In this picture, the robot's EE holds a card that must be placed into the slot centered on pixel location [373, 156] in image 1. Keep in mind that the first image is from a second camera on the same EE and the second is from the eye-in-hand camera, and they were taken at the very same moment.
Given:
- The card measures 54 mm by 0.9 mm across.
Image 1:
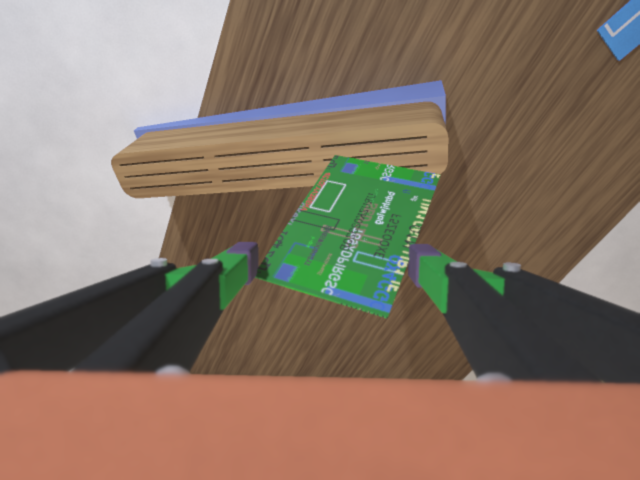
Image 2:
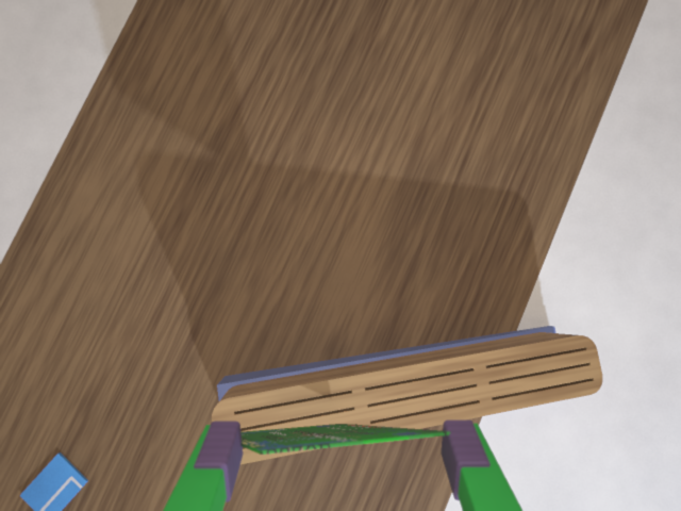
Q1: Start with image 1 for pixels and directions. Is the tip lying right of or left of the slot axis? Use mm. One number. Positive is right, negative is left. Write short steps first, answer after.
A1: Tip at (385, 164), slot at (373, 156)
Gap along the axis ≈ 12.3 mm
Pushed straight in, it lands at (386, 154)
Its miss has a component of 12.2 px right
Scale that way ≈ 1.93 px/mm
Offset = 12.2 / 1.93 = 6.3 mm
Answer: +6.3
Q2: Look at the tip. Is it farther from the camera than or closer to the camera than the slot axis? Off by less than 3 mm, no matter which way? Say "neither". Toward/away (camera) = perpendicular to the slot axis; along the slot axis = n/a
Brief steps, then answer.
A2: Image 1: tip at (385, 164), slot at (373, 156)
Image 2: tip at (282, 429), slot at (296, 419)
Let g be the gap along the axis, d the offset away from image 1's camera, and s the offset to the right in image 1
s ≈ 6.3 mm
In image 1 it looks 3.6 mm out along the axis: 0.4 g + 0.92 d - 0.03 s = 3.6
In image 2 it looks 3.3 mm out along the axis: 0.23 g - 0.97 d - 0.1 s = 3.3
Solving: g = 12.2 mm, d = -1.2 mm
Answer: neither
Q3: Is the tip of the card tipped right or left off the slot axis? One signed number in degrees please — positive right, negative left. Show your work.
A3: Tip at (385, 164)
50 mm back along its center line: (350, 231)
If it were straight, that would be at (382, 217)
The difference has a component of 31.3 px left
At about 2.45 px/mm, that's 31.3 / 2.45 = 12.8 mm
Its back end leans asin(12.8 / 50) = 15° that way, so its tip points right
Answer: +15
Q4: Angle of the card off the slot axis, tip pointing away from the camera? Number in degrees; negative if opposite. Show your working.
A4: Tip at (385, 164)
50 mm back along its center line: (350, 231)
If it were straight, that would be at (382, 217)
The difference has a component of 20.1 px farther from the camera
At about 2.06 px/mm, that's 20.1 / 2.06 = 9.8 mm
Its back end leans asin(9.8 / 50) = 11° that way, so its tip points closer to the camera
Answer: -11
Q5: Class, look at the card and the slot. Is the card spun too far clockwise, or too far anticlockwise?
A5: clockwise
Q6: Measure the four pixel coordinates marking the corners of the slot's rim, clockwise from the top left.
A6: (324, 159), (425, 150), (425, 152), (325, 161)
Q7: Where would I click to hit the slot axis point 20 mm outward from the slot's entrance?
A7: (371, 172)
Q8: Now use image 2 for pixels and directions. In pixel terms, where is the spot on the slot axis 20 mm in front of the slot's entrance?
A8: (297, 431)
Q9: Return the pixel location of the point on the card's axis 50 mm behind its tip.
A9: (320, 435)
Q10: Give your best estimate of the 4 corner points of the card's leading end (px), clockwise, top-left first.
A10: (220, 433), (337, 423), (337, 425), (220, 435)
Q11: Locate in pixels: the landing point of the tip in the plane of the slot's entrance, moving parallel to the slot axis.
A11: (282, 422)
